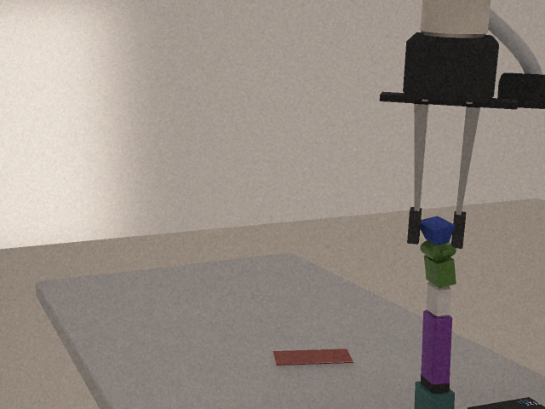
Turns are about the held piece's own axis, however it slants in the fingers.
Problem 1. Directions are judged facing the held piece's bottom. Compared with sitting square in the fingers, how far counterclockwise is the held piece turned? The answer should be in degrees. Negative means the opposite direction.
-30

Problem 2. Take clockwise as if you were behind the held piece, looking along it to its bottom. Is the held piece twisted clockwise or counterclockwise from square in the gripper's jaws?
counterclockwise

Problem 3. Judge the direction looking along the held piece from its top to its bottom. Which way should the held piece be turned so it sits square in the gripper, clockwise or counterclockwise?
clockwise
